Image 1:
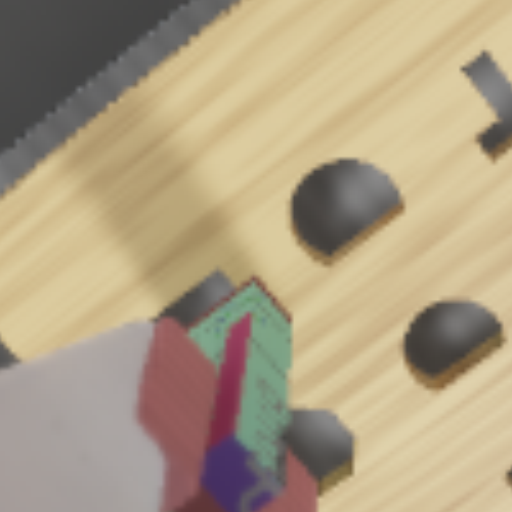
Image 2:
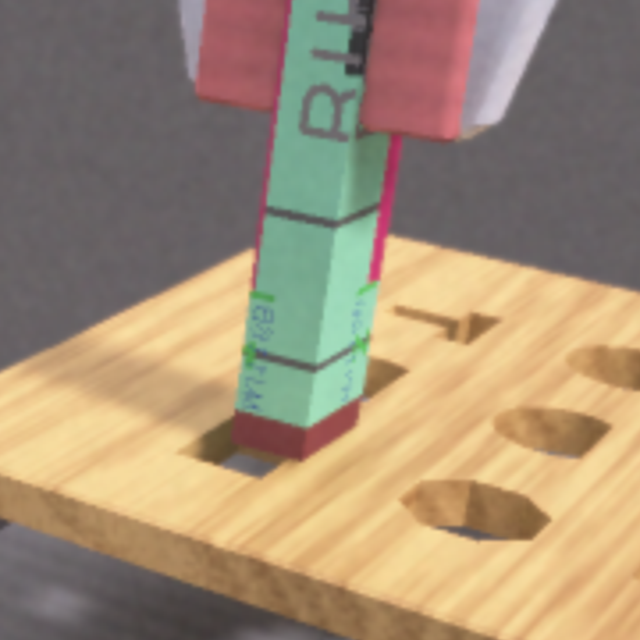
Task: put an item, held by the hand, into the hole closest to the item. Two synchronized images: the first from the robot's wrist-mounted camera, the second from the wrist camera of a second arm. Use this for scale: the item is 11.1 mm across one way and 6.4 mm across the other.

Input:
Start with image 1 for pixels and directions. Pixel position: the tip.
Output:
(234, 326)
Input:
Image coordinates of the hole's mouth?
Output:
(197, 327)
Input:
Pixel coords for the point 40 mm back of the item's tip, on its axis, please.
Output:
(206, 487)
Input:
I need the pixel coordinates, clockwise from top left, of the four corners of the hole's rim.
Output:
(131, 333), (218, 267), (264, 321), (177, 385)
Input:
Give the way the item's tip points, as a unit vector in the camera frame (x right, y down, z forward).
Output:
[0.02, -0.22, 0.97]
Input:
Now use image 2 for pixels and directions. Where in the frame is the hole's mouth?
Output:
(251, 443)
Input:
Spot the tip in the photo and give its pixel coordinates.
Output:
(294, 434)
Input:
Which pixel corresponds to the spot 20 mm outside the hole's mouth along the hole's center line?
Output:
(284, 207)
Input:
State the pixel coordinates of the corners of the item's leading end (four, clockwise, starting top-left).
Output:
(230, 442), (288, 408), (357, 426), (302, 462)
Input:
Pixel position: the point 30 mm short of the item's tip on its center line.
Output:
(347, 69)
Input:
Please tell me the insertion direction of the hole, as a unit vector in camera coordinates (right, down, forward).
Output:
[-0.05, 0.90, 0.44]
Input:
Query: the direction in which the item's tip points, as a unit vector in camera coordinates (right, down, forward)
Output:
[-0.06, 0.91, 0.41]
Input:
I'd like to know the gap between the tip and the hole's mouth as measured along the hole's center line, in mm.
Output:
0 mm
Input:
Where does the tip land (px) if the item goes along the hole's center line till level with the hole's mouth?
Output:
(294, 438)
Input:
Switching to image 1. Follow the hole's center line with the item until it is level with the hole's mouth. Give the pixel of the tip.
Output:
(234, 325)
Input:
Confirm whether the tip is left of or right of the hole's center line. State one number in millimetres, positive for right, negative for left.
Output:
4
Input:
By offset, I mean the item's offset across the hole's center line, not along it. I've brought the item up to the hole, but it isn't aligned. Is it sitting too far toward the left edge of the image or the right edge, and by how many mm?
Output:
The right edge, 4 mm
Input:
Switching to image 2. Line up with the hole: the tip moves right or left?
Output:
Left
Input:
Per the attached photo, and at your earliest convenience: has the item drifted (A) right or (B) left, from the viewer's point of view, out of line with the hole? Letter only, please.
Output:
A
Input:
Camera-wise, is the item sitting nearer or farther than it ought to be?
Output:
farther
